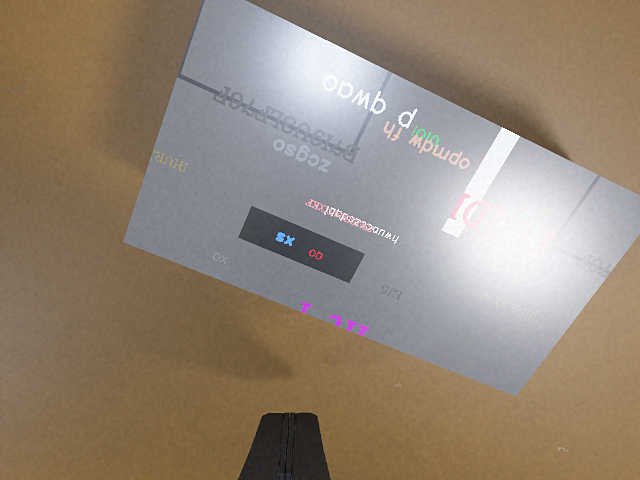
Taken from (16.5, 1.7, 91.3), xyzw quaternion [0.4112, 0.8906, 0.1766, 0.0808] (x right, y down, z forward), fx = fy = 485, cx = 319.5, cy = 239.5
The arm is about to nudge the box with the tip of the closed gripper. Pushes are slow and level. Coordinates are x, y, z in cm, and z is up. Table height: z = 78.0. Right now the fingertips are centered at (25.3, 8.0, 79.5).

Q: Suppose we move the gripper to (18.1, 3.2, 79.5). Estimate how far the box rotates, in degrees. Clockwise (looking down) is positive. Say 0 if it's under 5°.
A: 21
